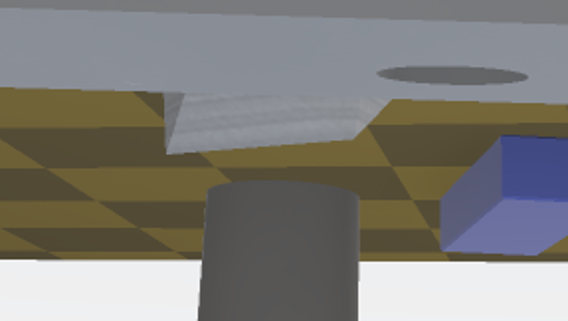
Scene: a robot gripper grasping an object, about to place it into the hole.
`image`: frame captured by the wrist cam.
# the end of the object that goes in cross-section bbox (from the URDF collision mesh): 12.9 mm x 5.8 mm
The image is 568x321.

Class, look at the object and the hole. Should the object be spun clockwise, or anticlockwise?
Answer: anticlockwise
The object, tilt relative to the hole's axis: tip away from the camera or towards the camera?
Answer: away
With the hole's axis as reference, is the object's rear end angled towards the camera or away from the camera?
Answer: towards
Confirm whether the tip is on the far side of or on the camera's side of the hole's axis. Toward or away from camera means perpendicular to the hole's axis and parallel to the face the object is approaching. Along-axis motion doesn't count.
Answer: camera's side
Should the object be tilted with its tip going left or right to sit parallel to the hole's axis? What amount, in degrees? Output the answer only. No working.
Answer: right, 1°
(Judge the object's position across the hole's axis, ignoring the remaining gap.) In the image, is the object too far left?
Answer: Yes
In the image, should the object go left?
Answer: No
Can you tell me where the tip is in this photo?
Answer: (283, 195)
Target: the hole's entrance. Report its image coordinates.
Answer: (452, 75)
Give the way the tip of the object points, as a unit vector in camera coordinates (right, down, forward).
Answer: [0.02, -0.78, 0.62]
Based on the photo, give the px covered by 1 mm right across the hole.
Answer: 11.3
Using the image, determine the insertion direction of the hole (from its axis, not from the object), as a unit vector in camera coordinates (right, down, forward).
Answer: [0.03, -0.91, 0.42]
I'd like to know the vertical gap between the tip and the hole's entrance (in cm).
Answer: 1.1 cm
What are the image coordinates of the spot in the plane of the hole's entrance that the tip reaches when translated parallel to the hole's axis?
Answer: (288, 64)
